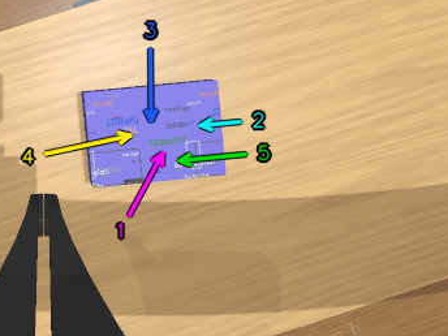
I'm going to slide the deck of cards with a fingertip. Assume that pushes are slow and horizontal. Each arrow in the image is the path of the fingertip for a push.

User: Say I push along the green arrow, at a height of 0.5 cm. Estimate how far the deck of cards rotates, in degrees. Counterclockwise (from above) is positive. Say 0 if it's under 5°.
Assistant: -17

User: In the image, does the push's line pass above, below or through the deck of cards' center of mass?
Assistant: Below it
